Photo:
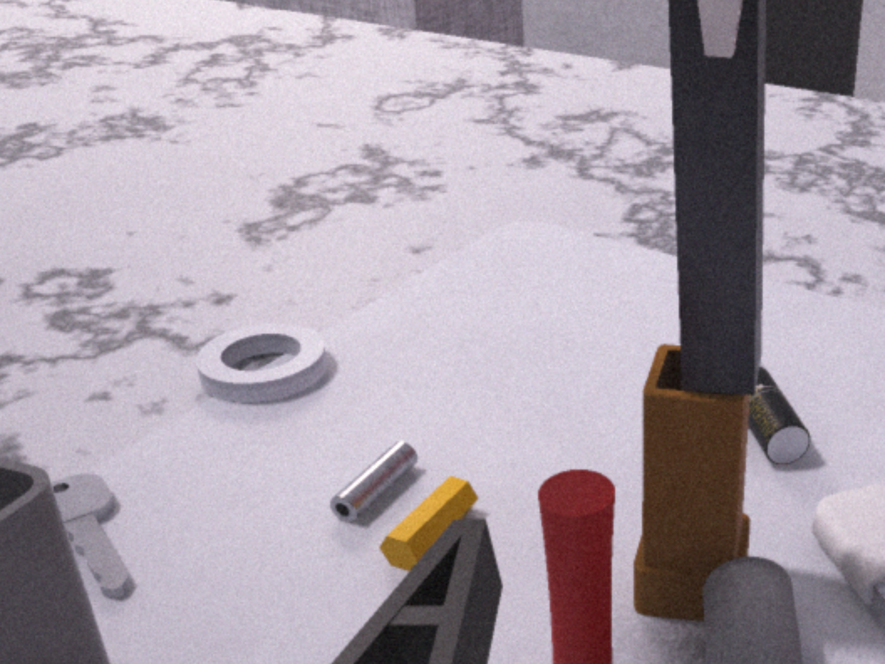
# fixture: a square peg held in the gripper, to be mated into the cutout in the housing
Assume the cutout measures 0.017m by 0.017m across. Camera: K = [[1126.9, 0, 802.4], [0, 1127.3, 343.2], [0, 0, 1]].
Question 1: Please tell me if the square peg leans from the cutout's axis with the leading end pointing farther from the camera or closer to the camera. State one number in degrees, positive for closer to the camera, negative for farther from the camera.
-2.8

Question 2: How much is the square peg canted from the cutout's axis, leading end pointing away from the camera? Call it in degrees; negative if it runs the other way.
2.8

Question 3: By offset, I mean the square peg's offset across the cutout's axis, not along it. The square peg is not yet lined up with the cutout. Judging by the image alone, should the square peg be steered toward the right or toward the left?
Toward the left

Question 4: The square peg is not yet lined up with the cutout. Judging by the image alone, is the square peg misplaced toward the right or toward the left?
Toward the right

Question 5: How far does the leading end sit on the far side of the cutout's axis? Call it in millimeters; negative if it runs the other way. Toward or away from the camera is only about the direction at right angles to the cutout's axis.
-2

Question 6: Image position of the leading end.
(722, 373)

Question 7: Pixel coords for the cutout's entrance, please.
(699, 371)

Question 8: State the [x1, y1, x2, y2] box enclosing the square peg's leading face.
[681, 351, 761, 396]

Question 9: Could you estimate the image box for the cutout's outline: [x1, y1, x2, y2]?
[655, 349, 740, 395]

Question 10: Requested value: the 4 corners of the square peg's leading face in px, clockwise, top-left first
(692, 351), (761, 355), (754, 396), (681, 391)

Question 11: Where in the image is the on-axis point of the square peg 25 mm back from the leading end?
(721, 275)

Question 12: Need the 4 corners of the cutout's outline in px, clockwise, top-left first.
(667, 349), (740, 356), (732, 395), (655, 388)

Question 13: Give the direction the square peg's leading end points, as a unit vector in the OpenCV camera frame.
[-0.03, 0.84, 0.55]

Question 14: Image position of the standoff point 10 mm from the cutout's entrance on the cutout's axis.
(700, 332)

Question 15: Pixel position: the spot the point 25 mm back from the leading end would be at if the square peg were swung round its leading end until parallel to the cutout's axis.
(727, 273)

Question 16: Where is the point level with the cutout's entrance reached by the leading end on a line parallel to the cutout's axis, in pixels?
(722, 376)
